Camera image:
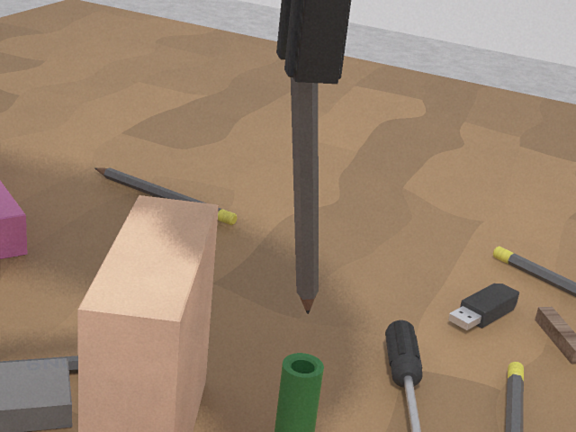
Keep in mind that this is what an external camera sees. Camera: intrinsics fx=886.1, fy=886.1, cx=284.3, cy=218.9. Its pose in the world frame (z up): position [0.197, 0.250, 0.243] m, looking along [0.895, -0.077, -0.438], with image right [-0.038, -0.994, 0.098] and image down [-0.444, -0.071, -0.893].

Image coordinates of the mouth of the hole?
[303, 365]
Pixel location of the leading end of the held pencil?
[307, 313]
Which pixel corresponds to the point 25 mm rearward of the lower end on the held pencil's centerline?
[307, 264]
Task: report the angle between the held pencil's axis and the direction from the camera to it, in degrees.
39
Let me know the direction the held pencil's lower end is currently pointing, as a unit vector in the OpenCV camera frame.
[0.03, 0.71, 0.70]
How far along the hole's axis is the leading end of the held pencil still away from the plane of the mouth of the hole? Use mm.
22.5 mm
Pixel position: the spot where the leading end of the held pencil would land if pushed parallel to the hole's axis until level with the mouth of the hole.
[300, 366]
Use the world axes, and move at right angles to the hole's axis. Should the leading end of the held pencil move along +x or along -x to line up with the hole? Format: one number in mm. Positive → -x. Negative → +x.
-0.9
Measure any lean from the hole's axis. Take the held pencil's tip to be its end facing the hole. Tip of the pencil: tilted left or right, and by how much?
Right by 5°
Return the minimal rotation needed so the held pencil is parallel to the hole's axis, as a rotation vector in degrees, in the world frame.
[8, 18, 0]
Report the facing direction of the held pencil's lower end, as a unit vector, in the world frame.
[0.31, -0.13, -0.94]
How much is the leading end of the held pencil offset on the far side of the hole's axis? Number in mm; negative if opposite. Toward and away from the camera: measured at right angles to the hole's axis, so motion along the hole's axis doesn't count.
-1.0
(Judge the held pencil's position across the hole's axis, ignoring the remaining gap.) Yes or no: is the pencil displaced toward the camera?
Yes
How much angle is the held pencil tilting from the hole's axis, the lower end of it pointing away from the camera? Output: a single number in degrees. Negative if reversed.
19
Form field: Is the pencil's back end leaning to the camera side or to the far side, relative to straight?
The back end leans 19° to the camera side.
